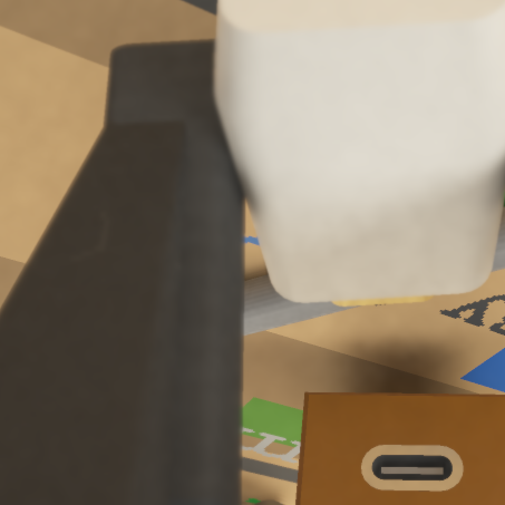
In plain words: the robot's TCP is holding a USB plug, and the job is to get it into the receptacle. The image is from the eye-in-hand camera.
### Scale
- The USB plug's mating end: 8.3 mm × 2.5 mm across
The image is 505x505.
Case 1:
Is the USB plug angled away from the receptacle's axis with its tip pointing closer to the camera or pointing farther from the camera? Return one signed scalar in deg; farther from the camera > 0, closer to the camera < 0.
8
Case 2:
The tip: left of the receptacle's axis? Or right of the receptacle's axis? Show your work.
Tip at (382, 290), receptacle at (412, 467)
Gap along the axis ≈ 35.8 mm
Pushed straight in, it lands at (392, 471)
Its miss has a component of 20.1 px left
Scale that way ≈ 9.36 px/mm
Offset = 20.1 / 9.36 = 2.1 mm
Answer: Left
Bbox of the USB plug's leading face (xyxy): [328, 273, 436, 307]
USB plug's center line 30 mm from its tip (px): (367, 30)
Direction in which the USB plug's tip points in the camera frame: [0.02, 0.46, 0.89]
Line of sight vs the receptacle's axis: 22 degrees
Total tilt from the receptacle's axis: 8 degrees
